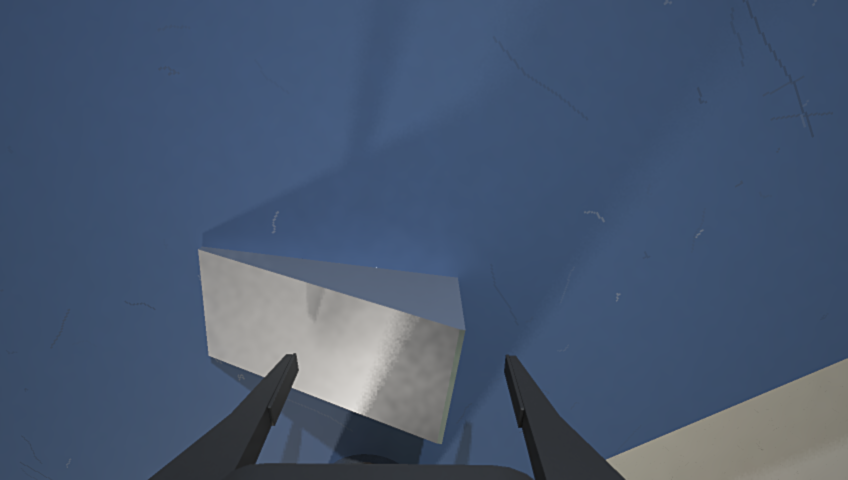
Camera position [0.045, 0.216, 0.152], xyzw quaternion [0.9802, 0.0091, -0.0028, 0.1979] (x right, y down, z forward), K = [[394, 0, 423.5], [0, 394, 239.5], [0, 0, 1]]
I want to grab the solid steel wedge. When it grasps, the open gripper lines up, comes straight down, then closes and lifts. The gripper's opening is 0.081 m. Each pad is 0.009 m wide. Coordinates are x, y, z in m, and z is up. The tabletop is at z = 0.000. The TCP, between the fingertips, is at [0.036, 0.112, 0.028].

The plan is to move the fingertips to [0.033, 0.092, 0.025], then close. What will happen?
It slips out of the fingers as they lift.
